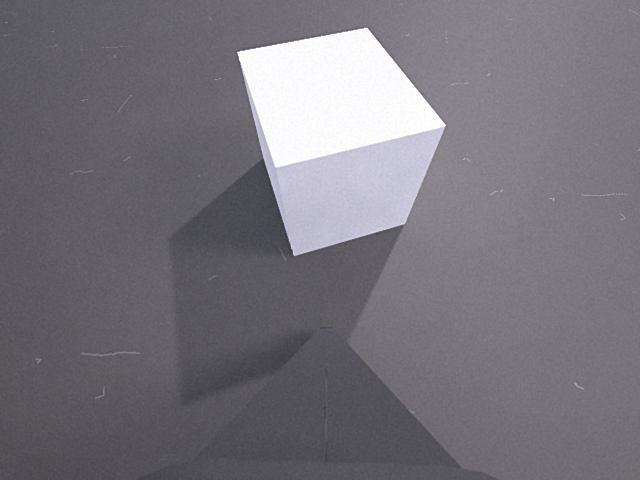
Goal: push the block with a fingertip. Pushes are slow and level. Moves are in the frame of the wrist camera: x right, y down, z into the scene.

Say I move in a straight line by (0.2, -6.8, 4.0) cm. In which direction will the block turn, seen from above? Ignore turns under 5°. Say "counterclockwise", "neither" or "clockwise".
neither

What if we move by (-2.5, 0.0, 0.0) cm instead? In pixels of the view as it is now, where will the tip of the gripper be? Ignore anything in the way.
(268, 331)

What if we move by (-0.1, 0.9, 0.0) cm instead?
(323, 352)
